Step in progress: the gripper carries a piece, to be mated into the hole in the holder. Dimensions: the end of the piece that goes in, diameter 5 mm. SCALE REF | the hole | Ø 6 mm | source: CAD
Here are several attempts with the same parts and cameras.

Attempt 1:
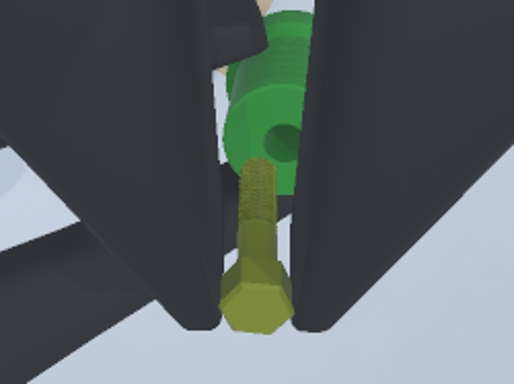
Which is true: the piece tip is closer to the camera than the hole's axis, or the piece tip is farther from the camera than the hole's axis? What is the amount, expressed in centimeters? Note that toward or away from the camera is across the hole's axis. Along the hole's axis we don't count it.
0.16 cm farther

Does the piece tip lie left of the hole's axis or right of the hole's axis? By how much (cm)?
0.30 cm left

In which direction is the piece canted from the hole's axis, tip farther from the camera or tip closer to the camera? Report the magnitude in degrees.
4 deg closer
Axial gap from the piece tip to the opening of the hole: 0.59 cm

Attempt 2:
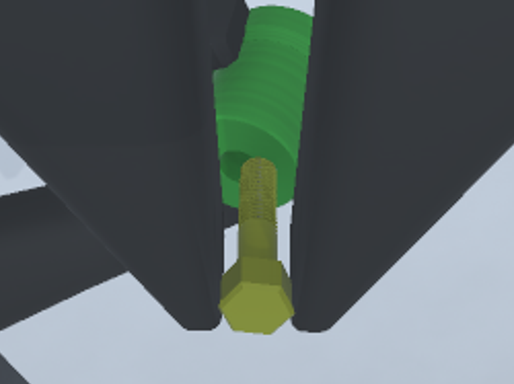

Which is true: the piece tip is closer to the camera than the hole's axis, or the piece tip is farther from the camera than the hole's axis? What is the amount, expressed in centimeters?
0.17 cm closer

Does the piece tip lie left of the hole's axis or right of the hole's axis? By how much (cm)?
0.26 cm right

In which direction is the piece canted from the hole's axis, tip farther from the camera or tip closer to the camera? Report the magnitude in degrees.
14 deg farther
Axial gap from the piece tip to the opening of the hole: 0.09 cm

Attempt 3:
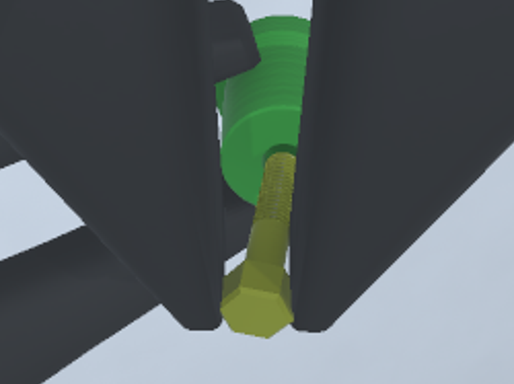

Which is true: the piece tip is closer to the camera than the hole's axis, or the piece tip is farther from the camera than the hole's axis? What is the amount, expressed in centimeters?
0.13 cm closer

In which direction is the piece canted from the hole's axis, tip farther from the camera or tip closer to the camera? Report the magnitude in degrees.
4 deg closer
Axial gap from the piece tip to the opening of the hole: 0.28 cm

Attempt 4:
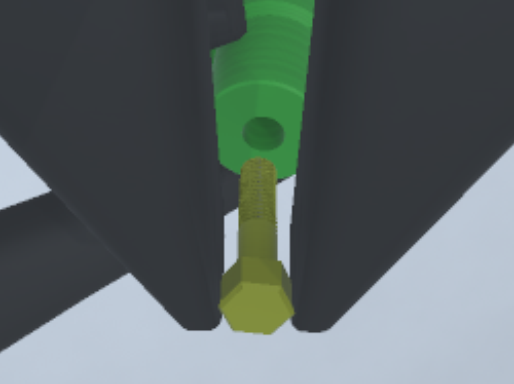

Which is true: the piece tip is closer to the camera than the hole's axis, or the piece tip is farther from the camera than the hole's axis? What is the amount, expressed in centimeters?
0.03 cm farther

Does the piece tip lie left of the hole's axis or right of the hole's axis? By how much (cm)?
0.01 cm left

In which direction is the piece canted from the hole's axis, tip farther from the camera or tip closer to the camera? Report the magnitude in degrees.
5 deg farther
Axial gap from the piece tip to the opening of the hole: 0.78 cm

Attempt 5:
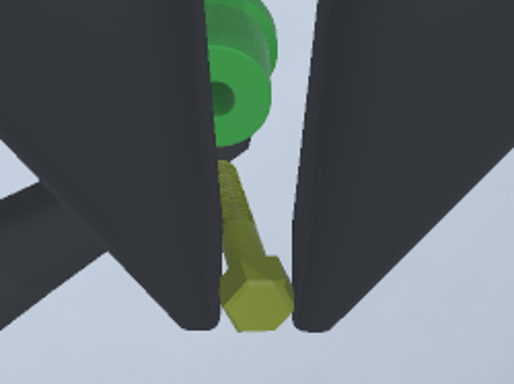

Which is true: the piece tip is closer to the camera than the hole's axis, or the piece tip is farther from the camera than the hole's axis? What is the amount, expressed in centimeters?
0.14 cm closer

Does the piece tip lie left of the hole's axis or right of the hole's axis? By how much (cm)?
0.09 cm right

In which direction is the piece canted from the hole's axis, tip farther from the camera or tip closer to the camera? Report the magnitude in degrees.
3 deg closer
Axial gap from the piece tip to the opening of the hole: 2.48 cm
